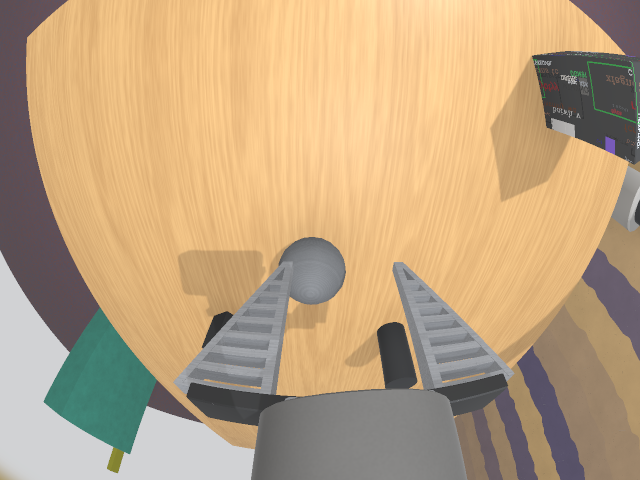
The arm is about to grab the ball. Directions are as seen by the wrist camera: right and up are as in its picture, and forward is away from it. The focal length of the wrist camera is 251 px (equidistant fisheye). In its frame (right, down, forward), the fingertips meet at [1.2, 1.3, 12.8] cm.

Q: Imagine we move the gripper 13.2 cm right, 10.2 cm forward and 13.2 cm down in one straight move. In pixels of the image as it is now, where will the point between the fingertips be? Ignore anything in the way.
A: [448, 370]

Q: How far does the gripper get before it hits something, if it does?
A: About 16.8 cm
